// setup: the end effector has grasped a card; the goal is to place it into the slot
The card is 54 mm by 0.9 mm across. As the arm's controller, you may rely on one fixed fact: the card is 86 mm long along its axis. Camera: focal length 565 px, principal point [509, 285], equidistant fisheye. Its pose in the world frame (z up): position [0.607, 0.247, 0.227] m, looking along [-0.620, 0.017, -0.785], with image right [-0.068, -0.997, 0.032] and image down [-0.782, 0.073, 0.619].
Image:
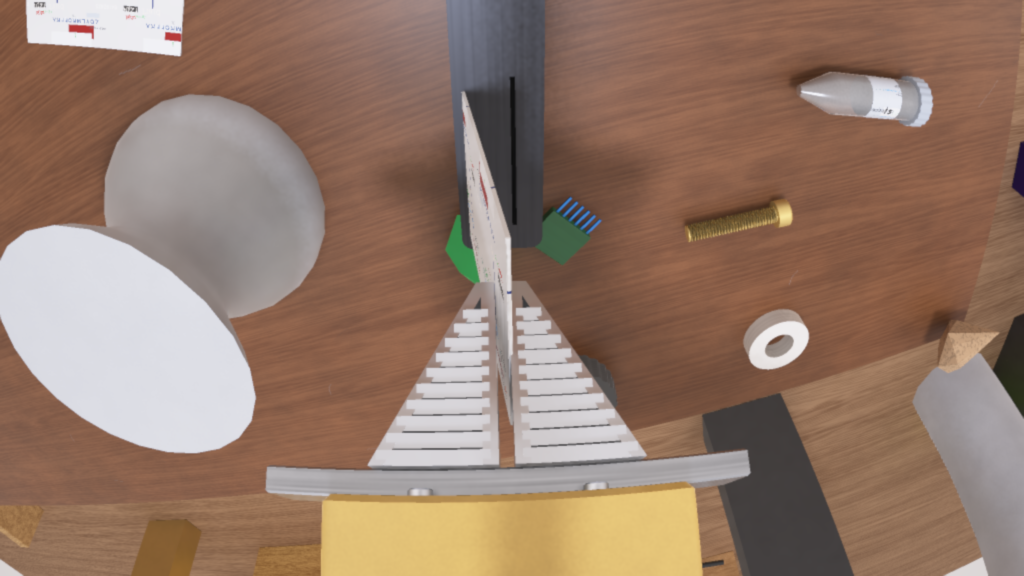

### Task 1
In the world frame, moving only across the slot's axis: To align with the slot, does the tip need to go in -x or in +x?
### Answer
+x
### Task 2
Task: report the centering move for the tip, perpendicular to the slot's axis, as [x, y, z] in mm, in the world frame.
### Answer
[3.2, -15.6, 0.0]
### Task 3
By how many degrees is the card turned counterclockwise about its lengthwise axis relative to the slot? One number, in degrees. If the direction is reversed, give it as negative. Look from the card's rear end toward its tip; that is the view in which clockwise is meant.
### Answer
0
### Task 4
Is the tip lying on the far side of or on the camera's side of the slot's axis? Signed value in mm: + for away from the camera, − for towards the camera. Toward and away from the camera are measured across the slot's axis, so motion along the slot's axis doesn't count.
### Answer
4.4
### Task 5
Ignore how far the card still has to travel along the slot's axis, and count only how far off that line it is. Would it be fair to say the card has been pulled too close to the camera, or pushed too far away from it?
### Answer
pushed
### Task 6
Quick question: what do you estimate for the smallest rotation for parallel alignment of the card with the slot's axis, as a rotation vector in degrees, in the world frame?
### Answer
[-8, 0, 0]
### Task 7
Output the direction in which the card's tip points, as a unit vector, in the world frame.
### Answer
[0.00, 0.13, -0.99]
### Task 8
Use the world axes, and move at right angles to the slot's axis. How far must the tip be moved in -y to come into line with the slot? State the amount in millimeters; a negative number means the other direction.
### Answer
15.6
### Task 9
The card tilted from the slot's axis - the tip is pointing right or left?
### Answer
Left
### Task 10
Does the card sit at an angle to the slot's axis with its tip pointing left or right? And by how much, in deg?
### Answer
8 degrees left
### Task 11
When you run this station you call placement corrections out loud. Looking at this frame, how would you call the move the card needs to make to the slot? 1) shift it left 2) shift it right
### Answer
2
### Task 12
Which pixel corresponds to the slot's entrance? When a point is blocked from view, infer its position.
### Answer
[513, 155]
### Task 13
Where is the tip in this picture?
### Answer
[467, 168]
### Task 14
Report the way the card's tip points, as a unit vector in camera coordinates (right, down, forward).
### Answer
[-0.17, -0.60, 0.78]
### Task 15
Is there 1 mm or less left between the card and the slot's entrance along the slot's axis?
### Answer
Yes
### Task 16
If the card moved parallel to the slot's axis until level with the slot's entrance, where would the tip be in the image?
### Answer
[467, 167]
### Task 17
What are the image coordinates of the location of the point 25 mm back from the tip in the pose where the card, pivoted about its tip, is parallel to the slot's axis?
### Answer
[464, 205]
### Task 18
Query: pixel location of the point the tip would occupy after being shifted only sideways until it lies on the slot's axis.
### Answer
[513, 155]
